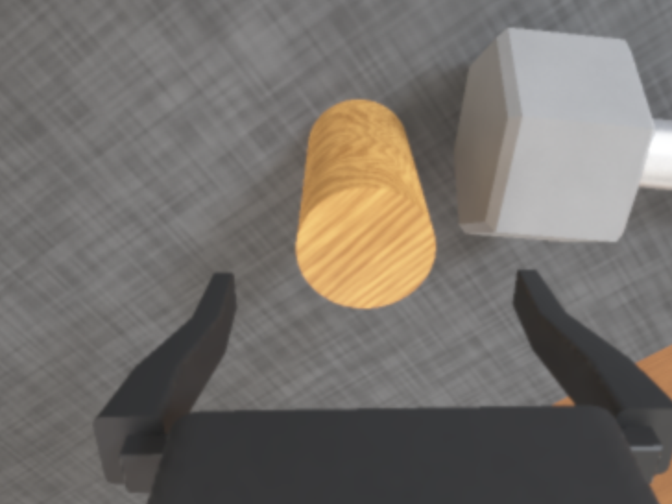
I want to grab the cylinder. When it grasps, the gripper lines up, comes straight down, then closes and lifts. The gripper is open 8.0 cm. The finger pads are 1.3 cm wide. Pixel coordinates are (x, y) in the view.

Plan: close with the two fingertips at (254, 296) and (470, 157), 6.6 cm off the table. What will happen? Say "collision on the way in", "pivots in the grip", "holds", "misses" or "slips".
holds
